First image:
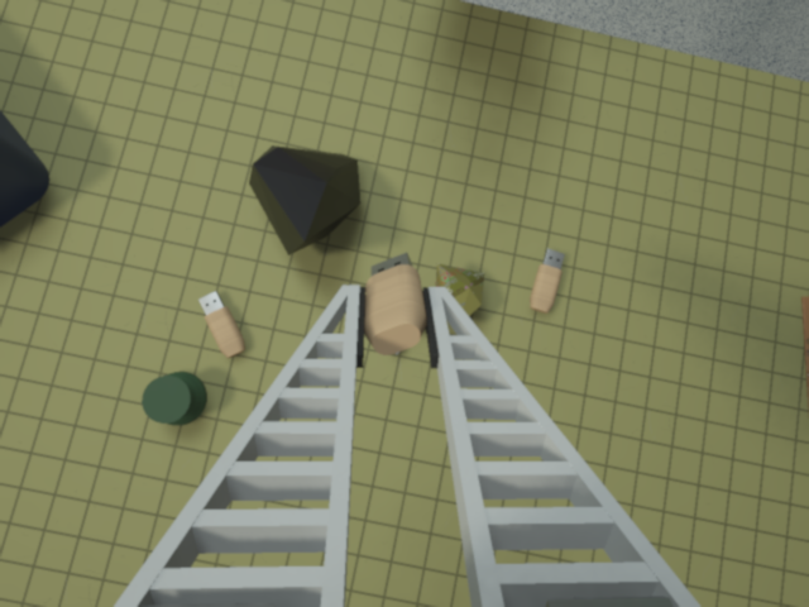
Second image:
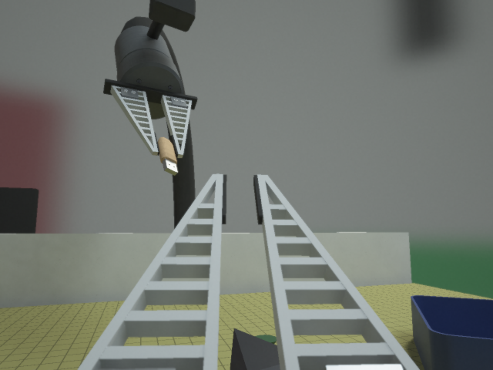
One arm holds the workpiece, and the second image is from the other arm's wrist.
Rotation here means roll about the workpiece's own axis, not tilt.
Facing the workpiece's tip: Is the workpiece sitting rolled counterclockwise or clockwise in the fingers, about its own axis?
clockwise
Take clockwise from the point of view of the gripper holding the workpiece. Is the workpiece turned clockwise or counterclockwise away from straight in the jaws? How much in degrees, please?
25 degrees counterclockwise
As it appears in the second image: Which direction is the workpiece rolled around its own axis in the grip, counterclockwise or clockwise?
clockwise
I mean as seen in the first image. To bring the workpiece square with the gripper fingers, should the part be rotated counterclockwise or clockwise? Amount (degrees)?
25 degrees clockwise
